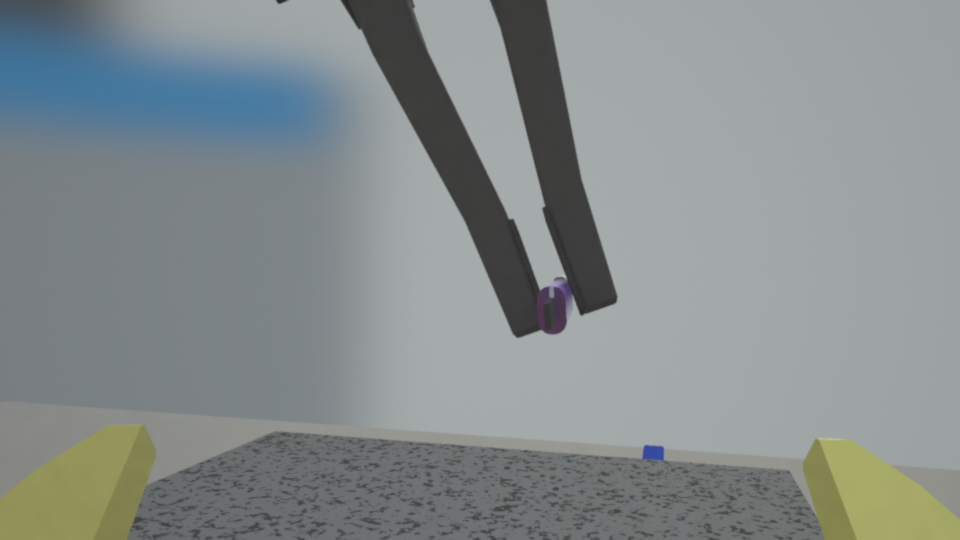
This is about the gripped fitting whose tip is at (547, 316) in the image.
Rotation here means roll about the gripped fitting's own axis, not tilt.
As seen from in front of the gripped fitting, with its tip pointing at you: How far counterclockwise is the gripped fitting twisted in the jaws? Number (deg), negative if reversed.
-16.0
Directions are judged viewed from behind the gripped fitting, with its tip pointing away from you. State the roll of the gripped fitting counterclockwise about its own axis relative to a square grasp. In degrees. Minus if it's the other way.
16.0
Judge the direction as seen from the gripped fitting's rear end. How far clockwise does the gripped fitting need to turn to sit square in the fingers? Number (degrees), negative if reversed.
16.0
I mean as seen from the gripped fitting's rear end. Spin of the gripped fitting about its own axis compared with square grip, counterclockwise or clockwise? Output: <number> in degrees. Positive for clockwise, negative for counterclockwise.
-16.0
